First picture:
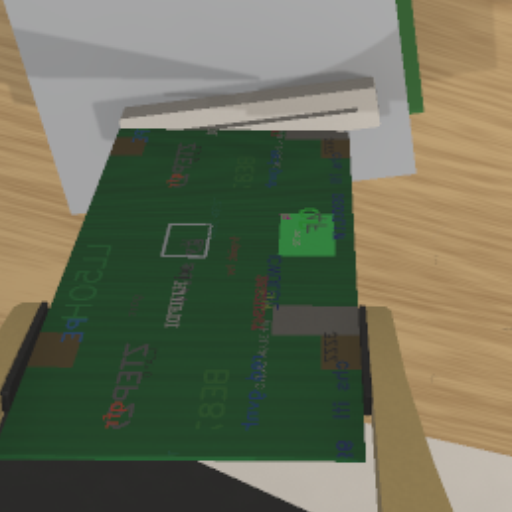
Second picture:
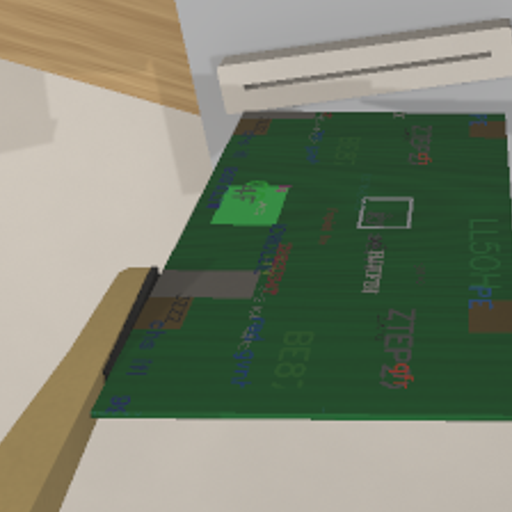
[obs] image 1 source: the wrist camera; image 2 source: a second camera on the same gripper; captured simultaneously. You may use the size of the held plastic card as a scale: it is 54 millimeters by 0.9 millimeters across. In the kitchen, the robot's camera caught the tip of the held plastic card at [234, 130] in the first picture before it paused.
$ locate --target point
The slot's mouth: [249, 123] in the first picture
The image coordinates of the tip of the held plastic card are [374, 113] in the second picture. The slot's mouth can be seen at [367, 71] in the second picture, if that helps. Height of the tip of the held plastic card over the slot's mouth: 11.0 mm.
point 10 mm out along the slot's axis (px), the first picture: [246, 145]
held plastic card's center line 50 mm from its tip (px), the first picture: [209, 282]
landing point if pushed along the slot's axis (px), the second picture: [379, 91]
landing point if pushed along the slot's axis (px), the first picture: [238, 106]
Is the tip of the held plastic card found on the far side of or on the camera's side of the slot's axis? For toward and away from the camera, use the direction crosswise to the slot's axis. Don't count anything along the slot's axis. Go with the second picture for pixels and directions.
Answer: far side
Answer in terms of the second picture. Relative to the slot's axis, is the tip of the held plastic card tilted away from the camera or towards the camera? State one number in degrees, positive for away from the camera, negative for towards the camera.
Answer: 0
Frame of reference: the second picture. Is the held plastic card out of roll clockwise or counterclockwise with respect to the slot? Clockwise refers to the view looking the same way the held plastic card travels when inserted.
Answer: clockwise
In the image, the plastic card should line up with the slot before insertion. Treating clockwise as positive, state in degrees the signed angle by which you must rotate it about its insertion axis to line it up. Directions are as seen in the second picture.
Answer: -9°
